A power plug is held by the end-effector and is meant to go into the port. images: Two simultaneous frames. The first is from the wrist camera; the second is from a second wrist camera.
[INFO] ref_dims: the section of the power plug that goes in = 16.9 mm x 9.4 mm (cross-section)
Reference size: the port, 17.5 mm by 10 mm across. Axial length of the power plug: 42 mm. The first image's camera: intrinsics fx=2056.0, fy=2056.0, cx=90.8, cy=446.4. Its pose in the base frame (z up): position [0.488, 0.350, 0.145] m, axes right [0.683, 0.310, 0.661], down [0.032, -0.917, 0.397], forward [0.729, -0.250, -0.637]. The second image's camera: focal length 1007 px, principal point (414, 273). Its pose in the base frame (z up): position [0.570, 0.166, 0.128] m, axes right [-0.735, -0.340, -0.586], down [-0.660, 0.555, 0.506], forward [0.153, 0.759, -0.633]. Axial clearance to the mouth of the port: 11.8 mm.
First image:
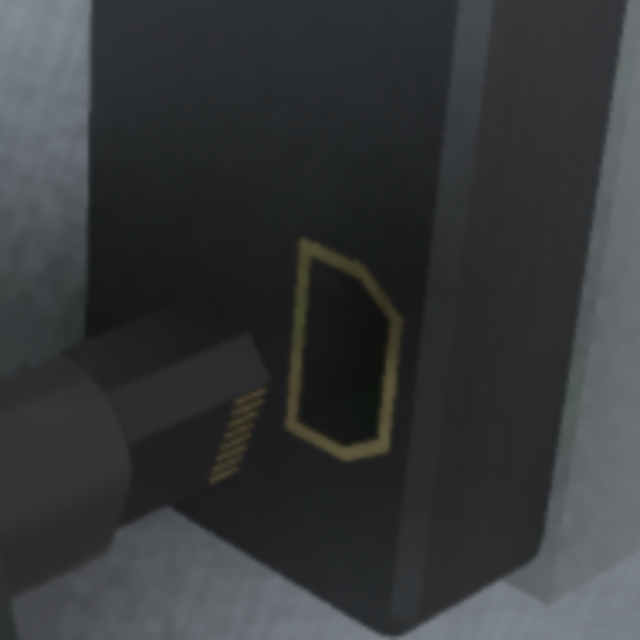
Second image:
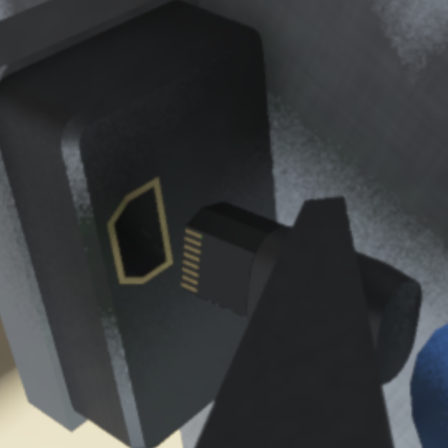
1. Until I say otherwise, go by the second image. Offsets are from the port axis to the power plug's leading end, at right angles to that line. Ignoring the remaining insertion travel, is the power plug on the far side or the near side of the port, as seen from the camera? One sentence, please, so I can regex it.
It is on the far side.
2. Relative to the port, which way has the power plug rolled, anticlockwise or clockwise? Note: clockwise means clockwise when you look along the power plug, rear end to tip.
Clockwise
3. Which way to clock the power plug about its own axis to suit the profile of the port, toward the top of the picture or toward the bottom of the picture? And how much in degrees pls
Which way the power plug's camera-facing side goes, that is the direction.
Down, 18 deg
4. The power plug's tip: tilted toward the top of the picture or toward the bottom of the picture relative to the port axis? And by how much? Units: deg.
Down, 4 deg
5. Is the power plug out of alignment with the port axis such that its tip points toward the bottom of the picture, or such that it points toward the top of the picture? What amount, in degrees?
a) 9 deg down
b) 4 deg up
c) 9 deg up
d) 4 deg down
d
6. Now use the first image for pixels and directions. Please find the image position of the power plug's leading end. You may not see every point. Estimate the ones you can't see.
(222, 392)
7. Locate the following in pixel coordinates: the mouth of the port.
(343, 360)
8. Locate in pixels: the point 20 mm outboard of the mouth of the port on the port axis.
(182, 432)
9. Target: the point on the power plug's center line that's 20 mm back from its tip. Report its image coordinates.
(41, 472)
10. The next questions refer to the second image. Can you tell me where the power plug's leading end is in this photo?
(200, 250)
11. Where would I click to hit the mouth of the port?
(140, 237)
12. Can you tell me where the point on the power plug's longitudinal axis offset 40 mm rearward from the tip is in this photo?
(387, 328)
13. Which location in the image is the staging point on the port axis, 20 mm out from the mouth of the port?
(220, 281)
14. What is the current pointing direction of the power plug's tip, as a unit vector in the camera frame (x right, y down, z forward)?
[-0.84, -0.32, 0.43]
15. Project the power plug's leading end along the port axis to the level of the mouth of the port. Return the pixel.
(154, 225)
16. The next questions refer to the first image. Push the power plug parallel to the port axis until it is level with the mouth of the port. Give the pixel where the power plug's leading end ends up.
(314, 351)
